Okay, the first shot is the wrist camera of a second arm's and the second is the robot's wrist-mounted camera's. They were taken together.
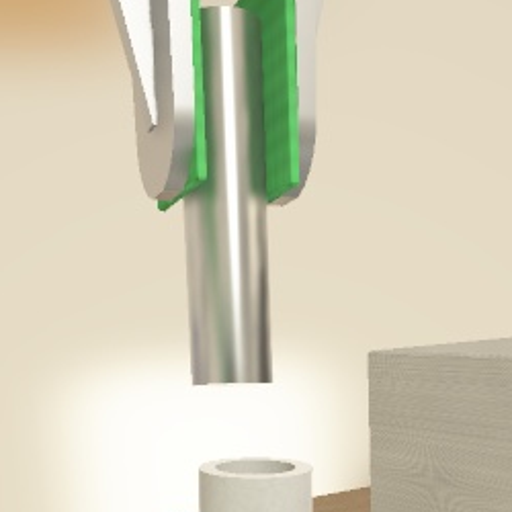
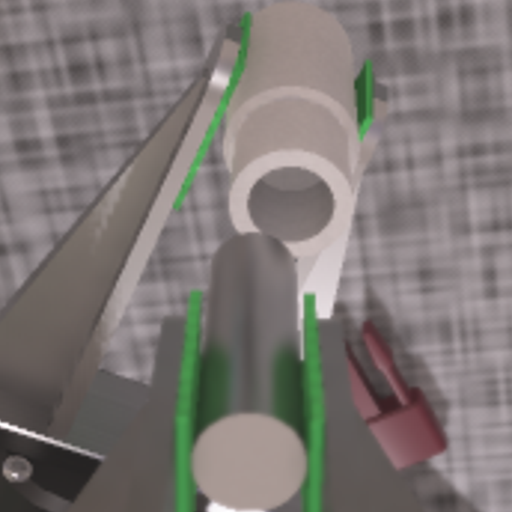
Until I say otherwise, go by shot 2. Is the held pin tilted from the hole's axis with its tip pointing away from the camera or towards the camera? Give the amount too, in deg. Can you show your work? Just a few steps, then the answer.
If it were straight, the held pin would be seen about 32° from end-on
It's seen about 24° from end-on
Its tail end leans 32 - 24 = 8° towards the camera, so its tip points away from the camera
=> Away, 8°
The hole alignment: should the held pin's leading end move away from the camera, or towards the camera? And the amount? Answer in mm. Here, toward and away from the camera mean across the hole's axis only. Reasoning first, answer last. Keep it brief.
Shot 2: tip at (253, 272), hole at (290, 205)
Shot 1: tip at (232, 385), hole at (255, 466)
Let g be the gap along the axis, d the offset away from shot 2's camera, and s the offset to the right in shot 2
s ≈ -4.6 mm
In shot 2 it looks 8.5 mm out along the axis: 0.49 g + 0.87 d + 0.02 s = 8.5
In shot 1 it looks 10.9 mm out along the axis: 0.98 g - 0.17 d + 0.07 s = 10.9
Solving: g = 12.0 mm, d = 3.1 mm
=> Towards, 3.1 mm
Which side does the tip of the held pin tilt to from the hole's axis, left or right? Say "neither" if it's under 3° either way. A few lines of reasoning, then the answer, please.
Tip at (253, 272)
30 mm back along its center line: (250, 388)
If it were straight, that would be at (245, 422)
The difference has a component of 4.6 px right
At about 9.42 px/mm, that's 4.6 / 9.42 = 0.5 mm
Its tail end leans asin(0.5 / 30) = 1° that way, so its tip points left
=> neither
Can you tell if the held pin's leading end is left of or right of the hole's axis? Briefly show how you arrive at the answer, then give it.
Tip at (253, 272), hole at (290, 205)
Gap along the axis ≈ 12.0 mm
Pushed straight in, it lands at (255, 224)
Its miss has a component of 34.7 px left
Scale that way ≈ 7.55 px/mm
Offset = 34.7 / 7.55 = 4.6 mm
=> Left
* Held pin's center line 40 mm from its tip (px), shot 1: (219, 66)
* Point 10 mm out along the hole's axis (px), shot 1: (255, 396)
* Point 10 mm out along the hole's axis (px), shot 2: (290, 244)
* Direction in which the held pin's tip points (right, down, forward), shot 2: [0.00, -0.38, 0.93]
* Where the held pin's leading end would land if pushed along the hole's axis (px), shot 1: (232, 473)
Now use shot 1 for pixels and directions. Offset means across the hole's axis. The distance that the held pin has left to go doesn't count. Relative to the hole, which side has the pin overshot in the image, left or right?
Left
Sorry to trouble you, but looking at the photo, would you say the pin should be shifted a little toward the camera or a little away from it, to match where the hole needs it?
away
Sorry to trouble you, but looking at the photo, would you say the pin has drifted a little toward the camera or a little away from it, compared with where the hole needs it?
toward
